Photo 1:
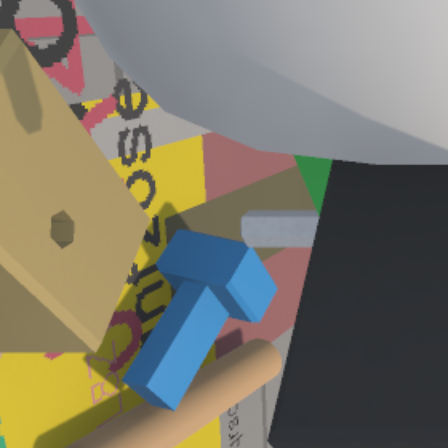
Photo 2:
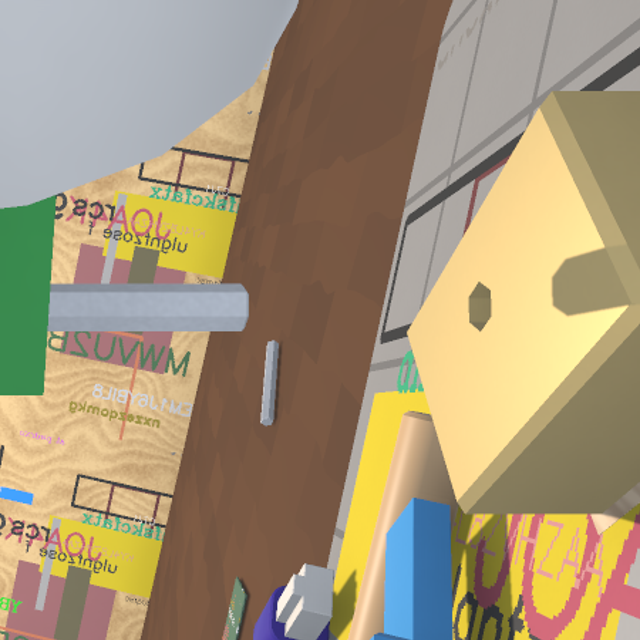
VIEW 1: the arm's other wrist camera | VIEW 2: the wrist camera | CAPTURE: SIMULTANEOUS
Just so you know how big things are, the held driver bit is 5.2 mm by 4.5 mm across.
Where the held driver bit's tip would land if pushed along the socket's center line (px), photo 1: [63, 228]
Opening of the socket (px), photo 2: [479, 306]

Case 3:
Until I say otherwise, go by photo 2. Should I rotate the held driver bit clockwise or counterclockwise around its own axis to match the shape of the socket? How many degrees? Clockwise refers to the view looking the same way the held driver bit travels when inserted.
0 degrees
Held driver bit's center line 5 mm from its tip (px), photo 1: [282, 228]
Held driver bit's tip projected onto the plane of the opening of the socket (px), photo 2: [480, 307]

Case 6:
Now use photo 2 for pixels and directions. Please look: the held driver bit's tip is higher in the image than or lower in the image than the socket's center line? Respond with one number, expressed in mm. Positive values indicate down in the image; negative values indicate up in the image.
0
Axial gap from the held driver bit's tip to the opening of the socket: 26 mm
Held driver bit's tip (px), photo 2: [244, 307]
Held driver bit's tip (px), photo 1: [246, 228]
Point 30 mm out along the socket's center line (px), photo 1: [278, 229]
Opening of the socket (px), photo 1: [62, 229]
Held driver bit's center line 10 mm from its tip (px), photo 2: [152, 307]
